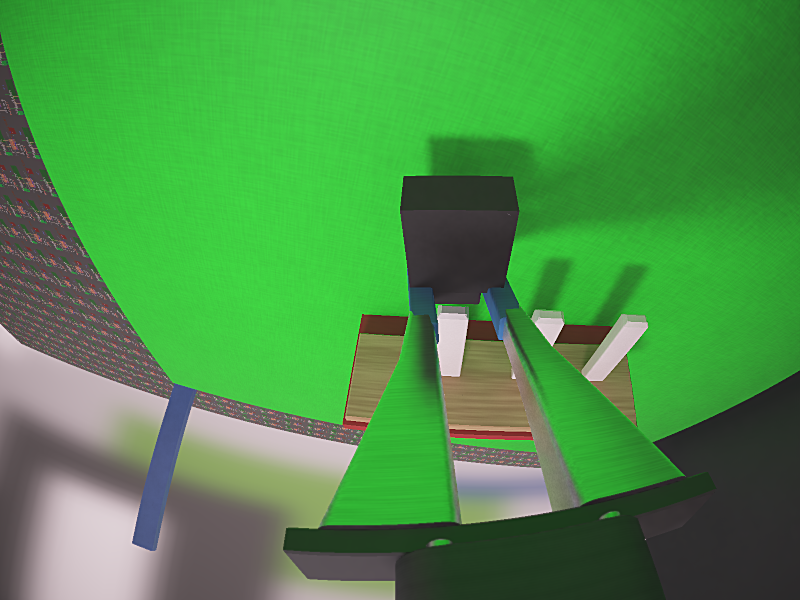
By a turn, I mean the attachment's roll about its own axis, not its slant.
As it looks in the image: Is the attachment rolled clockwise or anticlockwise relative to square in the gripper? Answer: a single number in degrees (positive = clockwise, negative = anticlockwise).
6.6
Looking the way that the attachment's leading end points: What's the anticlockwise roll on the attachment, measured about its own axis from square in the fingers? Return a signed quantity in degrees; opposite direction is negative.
-6.6
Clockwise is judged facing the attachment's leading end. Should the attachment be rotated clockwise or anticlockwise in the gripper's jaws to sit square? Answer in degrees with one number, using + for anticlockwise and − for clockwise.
-6.6
